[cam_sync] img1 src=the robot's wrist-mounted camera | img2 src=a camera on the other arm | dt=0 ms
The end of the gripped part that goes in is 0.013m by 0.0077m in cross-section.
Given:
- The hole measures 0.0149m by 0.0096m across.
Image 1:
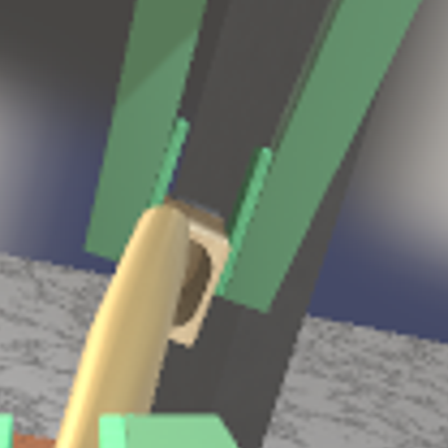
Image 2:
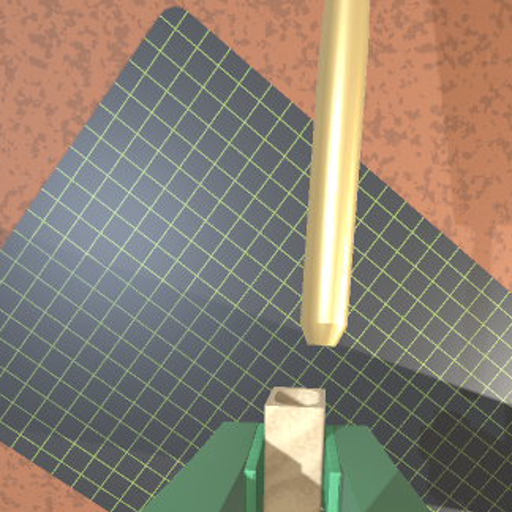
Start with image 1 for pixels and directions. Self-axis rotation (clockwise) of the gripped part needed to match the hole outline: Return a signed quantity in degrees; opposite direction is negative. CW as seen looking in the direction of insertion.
16

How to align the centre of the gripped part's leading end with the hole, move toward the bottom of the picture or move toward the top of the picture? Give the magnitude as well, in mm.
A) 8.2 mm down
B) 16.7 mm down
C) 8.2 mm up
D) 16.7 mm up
A

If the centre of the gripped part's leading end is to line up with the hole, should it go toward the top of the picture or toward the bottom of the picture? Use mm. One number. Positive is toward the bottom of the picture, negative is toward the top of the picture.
8.2

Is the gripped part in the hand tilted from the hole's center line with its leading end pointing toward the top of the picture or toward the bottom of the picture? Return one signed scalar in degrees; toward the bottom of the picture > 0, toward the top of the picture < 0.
-7

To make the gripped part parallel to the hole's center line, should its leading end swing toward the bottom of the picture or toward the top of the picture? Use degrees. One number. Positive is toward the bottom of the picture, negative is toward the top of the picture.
7
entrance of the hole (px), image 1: x=176, y=283
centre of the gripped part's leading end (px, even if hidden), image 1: x=163, y=242
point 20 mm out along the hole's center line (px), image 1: x=175, y=307
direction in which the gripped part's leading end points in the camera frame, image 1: [0.13, -0.29, 0.95]
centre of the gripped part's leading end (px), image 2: x=321, y=345
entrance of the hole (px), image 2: x=297, y=396
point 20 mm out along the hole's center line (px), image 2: x=300, y=302
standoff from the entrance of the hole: 12.1 mm
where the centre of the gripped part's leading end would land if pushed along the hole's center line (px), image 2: x=318, y=405
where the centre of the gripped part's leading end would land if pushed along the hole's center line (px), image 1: x=164, y=231

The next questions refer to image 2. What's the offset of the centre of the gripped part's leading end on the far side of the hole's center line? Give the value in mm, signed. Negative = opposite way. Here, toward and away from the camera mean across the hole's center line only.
-7.1

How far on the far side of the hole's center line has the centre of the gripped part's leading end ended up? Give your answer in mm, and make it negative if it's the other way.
-7.1
